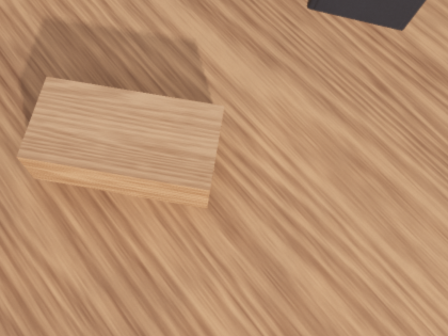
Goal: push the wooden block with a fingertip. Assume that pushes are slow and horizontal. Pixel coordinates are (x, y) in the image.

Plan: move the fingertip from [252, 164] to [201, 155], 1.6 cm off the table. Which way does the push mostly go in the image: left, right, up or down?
left

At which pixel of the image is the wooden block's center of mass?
[127, 142]

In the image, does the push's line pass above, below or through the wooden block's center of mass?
Through it

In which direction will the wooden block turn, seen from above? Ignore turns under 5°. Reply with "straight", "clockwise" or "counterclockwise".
straight
